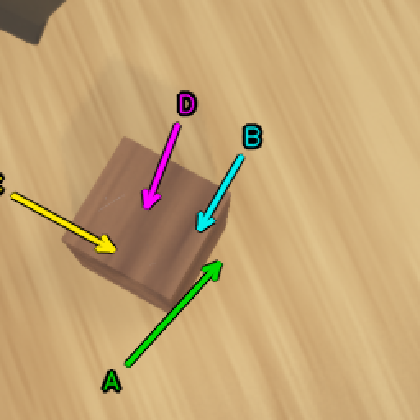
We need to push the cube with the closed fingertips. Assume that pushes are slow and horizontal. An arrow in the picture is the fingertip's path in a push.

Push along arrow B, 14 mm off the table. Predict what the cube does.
It slides, and turns clockwise by about 30° (seen from above).
